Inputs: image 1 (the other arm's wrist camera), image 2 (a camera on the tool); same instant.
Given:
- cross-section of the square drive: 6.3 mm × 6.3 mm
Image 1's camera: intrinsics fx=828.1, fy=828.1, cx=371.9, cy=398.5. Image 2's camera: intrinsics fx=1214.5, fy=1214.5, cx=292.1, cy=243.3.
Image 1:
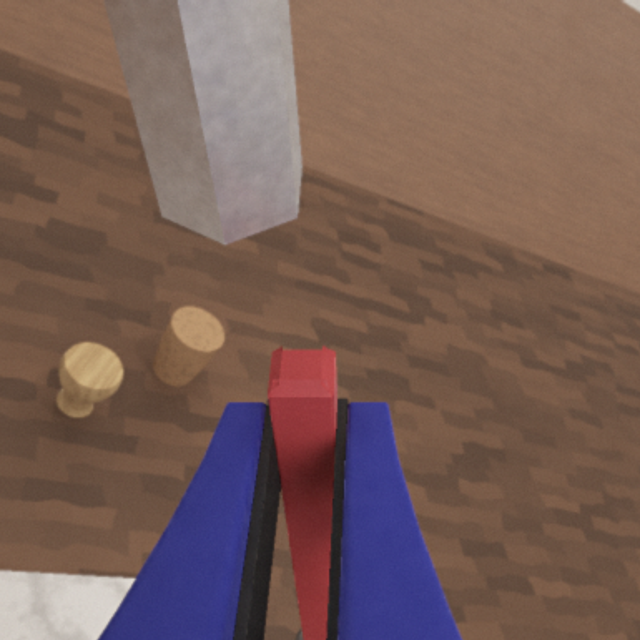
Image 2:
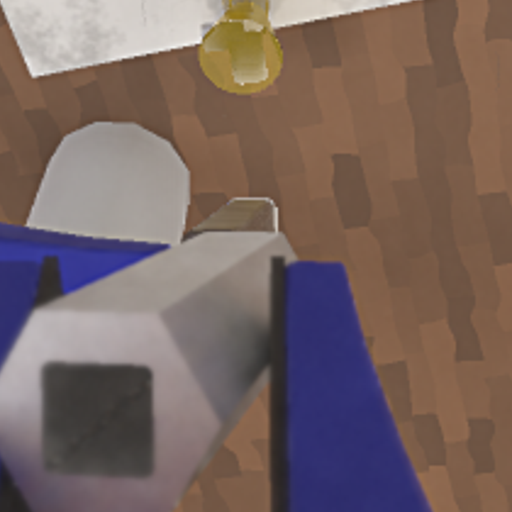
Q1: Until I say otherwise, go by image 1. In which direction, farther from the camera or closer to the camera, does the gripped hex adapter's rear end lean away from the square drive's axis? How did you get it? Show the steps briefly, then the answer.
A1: If it were straight, the gripped hex adapter would be seen about 55° from end-on
It's seen about 50° from end-on
Its rear end leans 55 - 50 = 5° closer to the camera, so its leading end points farther from the camera
Final answer: Closer
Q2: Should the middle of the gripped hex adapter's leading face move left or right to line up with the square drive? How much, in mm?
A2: 4.3 mm right
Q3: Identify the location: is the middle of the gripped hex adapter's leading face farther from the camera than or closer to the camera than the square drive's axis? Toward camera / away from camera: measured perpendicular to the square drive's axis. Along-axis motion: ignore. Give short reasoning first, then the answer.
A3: Image 1: leading end at (234, 193), square drive at (301, 364)
Image 2: leading end at (245, 296), square drive at (141, 340)
Let g be the gap along the axis, d the offset away from image 1's camera, and s the offset to the right in image 1
s ≈ -4.3 mm
In image 1 it looks 16.9 mm out along the axis: 0.69 g + 0.73 d + 0.03 s = 16.9
In image 2 it looks -9.8 mm out along the axis: 0.25 g - 0.77 d + 0.59 s = -9.8
Solving: g = 10.9 mm, d = 13.0 mm
Final answer: Farther
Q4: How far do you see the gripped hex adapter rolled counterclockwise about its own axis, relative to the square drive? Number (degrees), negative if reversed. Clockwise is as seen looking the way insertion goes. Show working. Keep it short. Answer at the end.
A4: Across its leading end, its midline runs from (168, 192) to (300, 194)
Matched to the square drive, that would run from (168, 193) to (300, 193)
So it's rolled about 1° clockwise
Final answer: -1
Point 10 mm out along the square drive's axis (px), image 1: (293, 286)
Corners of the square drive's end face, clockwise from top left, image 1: (276, 345), (329, 345), (327, 384), (272, 384)
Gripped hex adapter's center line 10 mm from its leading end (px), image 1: (218, 102)
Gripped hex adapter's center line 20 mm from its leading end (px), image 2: (200, 333)
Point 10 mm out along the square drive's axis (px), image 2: (124, 359)
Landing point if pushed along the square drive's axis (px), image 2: (254, 281)
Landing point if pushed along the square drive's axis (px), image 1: (247, 281)
